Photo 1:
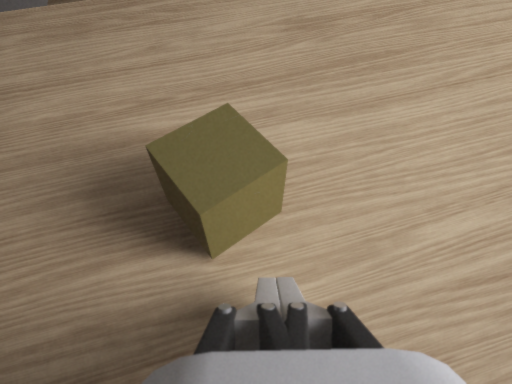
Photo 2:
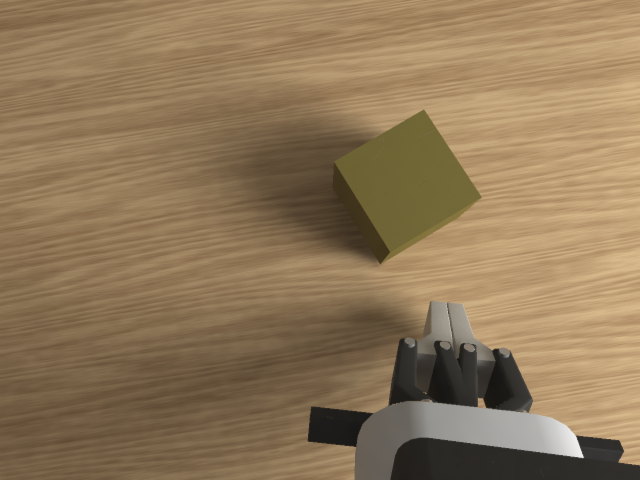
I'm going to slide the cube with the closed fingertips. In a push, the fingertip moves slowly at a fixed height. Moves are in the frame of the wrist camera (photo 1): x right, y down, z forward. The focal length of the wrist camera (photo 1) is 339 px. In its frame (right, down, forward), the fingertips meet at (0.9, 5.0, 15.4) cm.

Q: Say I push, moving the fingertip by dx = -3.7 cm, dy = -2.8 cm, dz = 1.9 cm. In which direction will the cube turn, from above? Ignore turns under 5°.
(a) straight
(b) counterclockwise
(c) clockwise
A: c

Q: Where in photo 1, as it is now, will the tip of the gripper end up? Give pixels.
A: (201, 233)
